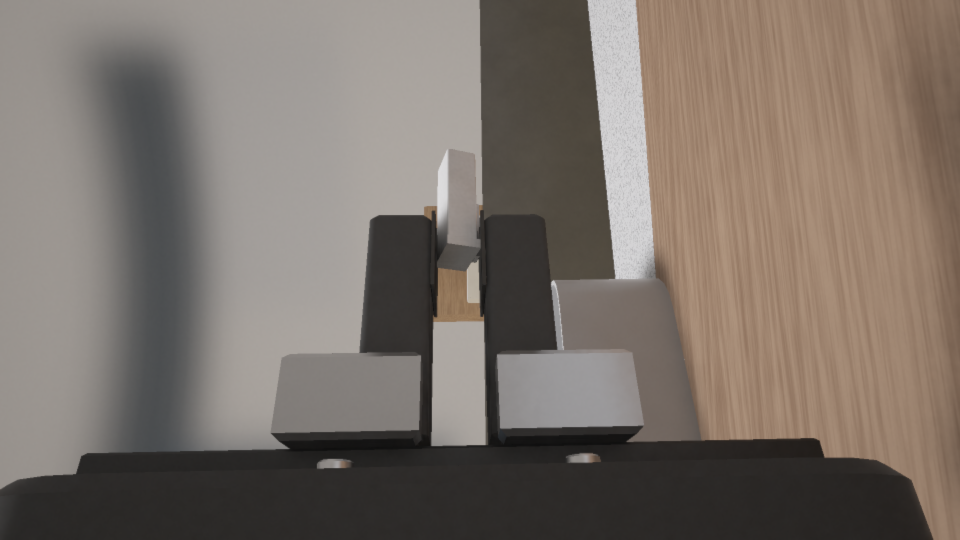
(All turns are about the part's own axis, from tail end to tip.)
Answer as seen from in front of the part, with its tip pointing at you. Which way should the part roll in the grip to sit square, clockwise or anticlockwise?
Clockwise

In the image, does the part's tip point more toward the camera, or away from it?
Away

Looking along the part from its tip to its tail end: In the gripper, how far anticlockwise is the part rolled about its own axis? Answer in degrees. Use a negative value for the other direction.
17
